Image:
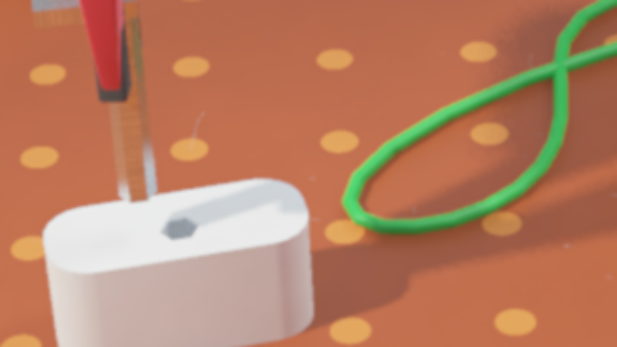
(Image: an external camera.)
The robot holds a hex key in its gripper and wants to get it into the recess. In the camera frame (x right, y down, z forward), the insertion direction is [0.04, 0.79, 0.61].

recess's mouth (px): [179, 228]
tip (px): [138, 195]
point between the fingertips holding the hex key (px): [120, 73]
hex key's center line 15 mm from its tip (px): [132, 146]
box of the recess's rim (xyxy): [161, 217, 197, 239]
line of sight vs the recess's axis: 53°
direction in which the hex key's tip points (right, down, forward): [0.04, 0.79, 0.61]
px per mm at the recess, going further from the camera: 2.3
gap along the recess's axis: 12.3 mm
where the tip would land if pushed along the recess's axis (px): [142, 234]

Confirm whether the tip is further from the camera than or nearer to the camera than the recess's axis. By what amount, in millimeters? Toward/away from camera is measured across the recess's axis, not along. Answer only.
nearer, 0.8 mm
